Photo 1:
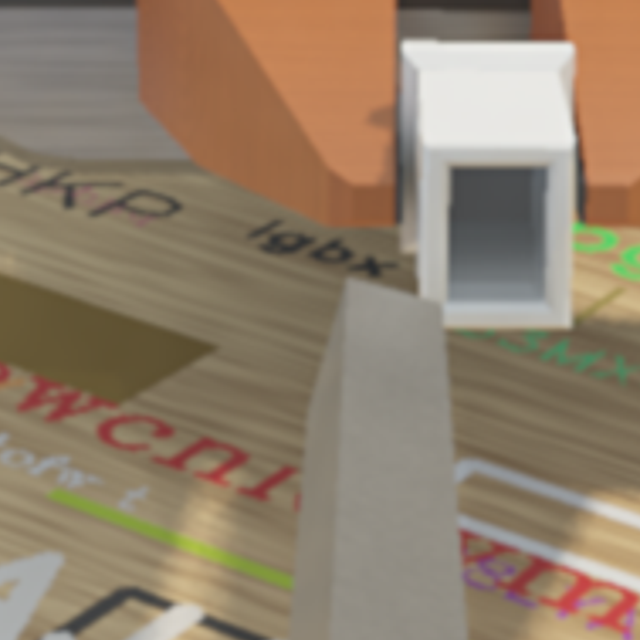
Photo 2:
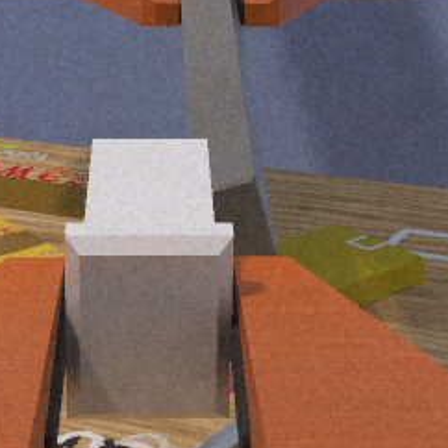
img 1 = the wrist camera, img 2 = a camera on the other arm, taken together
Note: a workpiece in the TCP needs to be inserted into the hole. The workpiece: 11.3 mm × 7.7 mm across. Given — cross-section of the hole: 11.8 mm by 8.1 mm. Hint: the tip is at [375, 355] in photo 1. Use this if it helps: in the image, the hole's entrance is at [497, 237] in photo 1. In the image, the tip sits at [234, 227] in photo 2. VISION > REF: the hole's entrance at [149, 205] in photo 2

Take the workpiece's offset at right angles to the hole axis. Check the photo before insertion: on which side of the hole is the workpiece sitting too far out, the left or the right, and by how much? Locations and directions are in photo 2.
The right, 9 mm
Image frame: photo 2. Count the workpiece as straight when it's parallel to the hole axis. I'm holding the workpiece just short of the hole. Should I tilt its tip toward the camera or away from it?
Toward the camera.
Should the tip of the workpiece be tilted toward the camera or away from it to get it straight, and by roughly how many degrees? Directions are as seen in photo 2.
Toward the camera, 3.3°
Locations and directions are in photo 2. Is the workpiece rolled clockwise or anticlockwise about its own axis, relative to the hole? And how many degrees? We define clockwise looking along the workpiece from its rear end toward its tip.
clockwise, 15.9°
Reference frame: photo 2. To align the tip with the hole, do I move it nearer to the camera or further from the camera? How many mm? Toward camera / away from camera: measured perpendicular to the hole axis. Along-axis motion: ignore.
nearer, 8 mm
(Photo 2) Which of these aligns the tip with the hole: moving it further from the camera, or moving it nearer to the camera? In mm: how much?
nearer, 8 mm
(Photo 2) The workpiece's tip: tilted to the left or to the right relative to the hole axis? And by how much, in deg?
left, 0.3°
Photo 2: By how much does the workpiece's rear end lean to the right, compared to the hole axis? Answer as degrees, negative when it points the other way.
0.3
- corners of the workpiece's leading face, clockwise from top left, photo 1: [352, 282], [434, 305], [397, 426], [315, 404]
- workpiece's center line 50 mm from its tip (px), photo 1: [372, 589]
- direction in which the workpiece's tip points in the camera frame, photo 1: [-0.04, -0.21, 0.98]
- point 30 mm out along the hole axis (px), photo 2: [150, 109]
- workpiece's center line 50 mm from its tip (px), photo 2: [217, 65]
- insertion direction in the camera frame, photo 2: [0.04, 0.29, -0.95]
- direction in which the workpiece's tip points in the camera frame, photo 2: [0.04, 0.35, -0.94]
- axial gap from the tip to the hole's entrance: 9 mm
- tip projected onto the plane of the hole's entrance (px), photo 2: [238, 262]
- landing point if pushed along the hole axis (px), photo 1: [375, 317]
